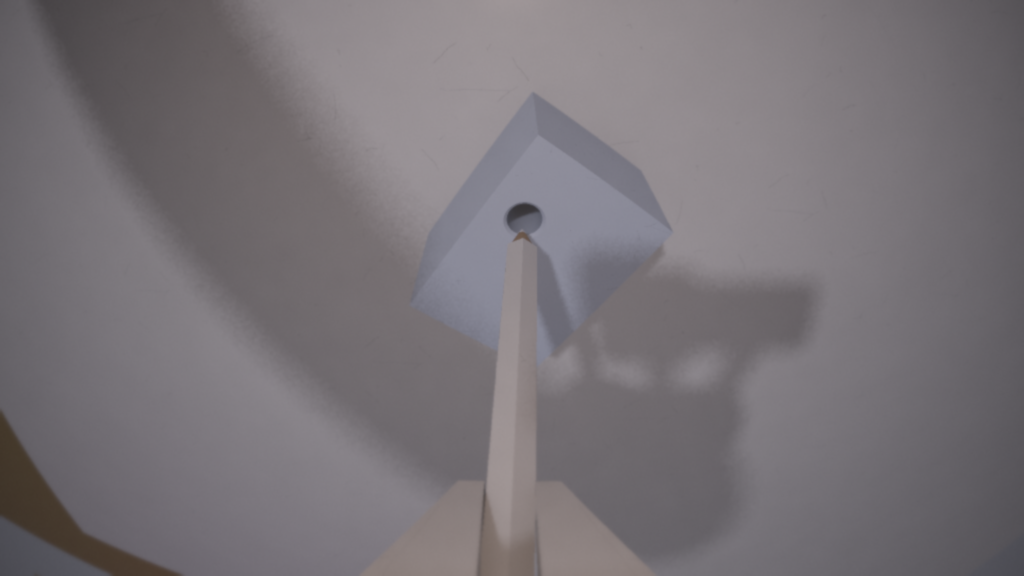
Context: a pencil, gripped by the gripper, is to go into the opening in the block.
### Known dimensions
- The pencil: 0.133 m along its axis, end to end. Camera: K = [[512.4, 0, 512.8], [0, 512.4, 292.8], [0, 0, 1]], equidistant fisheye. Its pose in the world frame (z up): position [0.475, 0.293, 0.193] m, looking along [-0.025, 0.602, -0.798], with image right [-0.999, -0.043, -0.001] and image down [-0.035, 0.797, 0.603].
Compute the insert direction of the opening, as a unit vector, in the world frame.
[0.00, 0.00, -1.00]
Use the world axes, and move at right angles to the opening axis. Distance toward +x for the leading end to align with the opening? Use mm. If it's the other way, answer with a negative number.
-1
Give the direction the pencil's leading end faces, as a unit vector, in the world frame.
[-0.04, 0.01, -1.00]
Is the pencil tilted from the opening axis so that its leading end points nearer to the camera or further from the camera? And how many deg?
further, 1°
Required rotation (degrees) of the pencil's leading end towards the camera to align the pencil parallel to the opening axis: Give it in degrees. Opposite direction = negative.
1
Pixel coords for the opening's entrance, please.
[524, 220]
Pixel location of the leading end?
[522, 230]
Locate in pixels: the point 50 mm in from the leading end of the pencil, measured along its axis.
[517, 338]
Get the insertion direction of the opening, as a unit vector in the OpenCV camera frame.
[0.00, -0.60, 0.80]
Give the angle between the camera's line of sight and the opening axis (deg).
29°
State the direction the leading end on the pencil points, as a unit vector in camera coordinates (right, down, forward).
[0.04, -0.59, 0.81]
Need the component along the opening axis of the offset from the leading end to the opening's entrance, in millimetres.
5 mm
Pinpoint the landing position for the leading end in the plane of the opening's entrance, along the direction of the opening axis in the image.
[522, 222]
